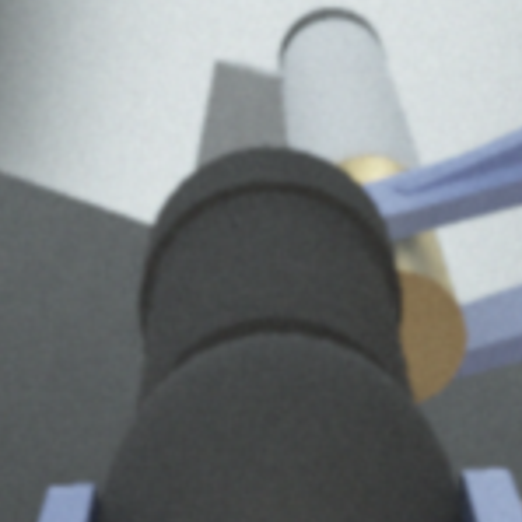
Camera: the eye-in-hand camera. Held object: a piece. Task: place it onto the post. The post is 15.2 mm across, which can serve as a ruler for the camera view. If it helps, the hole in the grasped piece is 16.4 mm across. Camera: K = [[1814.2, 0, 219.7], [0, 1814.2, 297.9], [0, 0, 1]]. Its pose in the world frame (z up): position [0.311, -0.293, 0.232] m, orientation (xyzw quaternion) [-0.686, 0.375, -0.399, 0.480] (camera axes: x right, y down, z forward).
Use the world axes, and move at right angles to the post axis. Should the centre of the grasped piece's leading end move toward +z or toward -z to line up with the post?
-z
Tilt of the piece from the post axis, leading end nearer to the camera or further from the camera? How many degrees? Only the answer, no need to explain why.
1° further
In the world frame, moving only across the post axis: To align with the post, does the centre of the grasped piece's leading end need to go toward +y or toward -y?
-y
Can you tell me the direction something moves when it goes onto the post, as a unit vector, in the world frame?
[0.90, 0.42, 0.14]
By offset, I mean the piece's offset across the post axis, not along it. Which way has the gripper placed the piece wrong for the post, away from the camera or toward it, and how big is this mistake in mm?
Toward the camera, 12.2 mm.
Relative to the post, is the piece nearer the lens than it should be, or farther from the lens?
Nearer
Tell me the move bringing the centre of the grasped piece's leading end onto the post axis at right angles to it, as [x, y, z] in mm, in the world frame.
[7.2, -12.7, -7.6]
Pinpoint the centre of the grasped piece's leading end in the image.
(269,265)
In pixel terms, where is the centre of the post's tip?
(392,339)
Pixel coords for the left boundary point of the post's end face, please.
(319,350)
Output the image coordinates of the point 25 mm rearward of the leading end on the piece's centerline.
(273,364)
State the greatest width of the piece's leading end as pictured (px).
248
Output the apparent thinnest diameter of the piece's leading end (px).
232
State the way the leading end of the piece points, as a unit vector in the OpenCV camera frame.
[0.01, -0.35, 0.94]
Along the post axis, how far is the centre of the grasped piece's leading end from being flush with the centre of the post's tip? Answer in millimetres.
6.2 mm
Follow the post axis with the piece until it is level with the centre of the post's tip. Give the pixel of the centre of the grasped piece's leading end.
(267,243)
